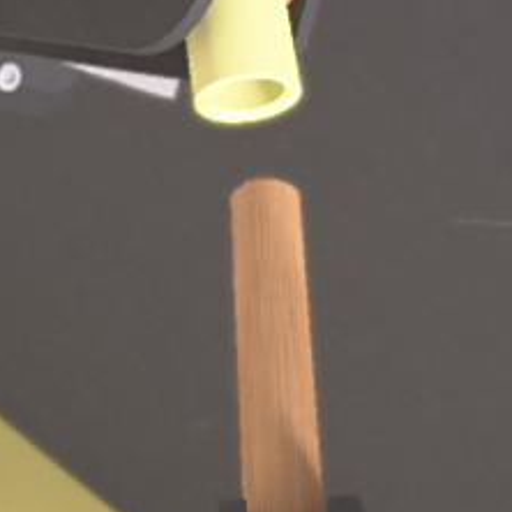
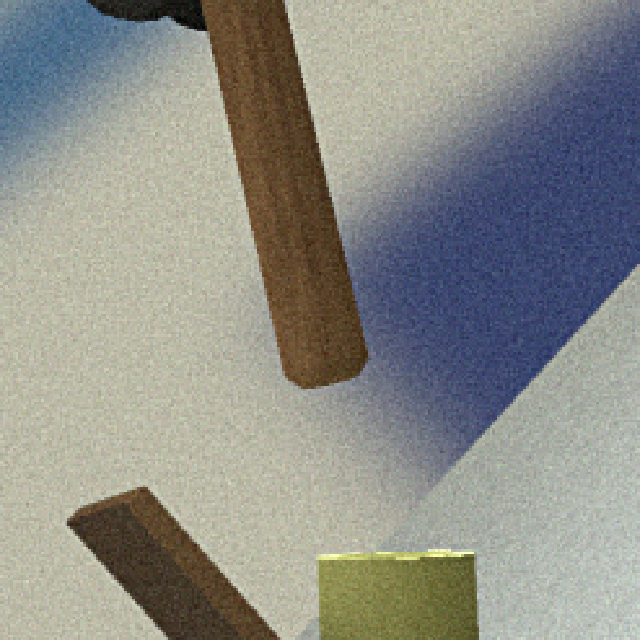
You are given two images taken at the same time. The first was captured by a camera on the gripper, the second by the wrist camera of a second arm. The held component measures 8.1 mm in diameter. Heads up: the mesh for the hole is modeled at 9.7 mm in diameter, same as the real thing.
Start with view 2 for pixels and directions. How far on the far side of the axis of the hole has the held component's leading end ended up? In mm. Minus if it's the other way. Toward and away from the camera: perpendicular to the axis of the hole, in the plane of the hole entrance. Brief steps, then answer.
View 2: tip at x=330, y=381, hole at x=395, y=554
View 1: tip at x=264, y=189, hole at x=247, y=98
Let g be the gap along the axis, d the offset away from view 2's camera, and s the offset to the right in view 2
s ≈ -5.3 mm
In view 2 it looks 15.7 mm out along the axis: 1.0 g + 0.04 d = 15.7
In view 1 it looks 0.3 mm across the axis (right is positive): 0.8 d + 0.6 s = 0.3
Solving: g = 15.5 mm, d = 4.3 mm
Answer: 4.3
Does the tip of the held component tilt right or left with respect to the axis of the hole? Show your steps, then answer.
Tip at x=330, y=381
30 mm back along its center line: x=261, y=81
If it were straight, that would be at x=320, y=69
The difference has a component of 60.1 px left
At about 10.27 px/mm, that's 60.1 / 10.27 = 5.9 mm
Its rear end leans asin(5.9 / 30) = 11° that way, so its tip points right
Answer: Right
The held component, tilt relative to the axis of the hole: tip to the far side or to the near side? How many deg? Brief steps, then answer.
If it were straight, the held component would be seen about 94° from end-on
It's seen about 97° from end-on
Its rear end leans 97 - 94 = 3° to the far side, so its tip points to the near side
Answer: Near side, 3°
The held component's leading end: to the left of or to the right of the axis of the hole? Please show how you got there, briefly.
Tip at x=330, y=381, hole at x=395, y=554
Gap along the axis ≈ 15.5 mm
Pushed straight in, it lands at x=335, y=554
Its miss has a component of 60.2 px left
Scale that way ≈ 11.28 px/mm
Offset = 60.2 / 11.28 = 5.3 mm
Answer: Left
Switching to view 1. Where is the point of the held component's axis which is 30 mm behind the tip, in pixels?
x=278, y=432
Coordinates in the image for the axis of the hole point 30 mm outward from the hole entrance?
x=282, y=324
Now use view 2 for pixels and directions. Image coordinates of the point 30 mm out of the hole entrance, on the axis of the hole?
x=382, y=216
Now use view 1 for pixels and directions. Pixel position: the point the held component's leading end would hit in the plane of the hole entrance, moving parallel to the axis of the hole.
x=246, y=73
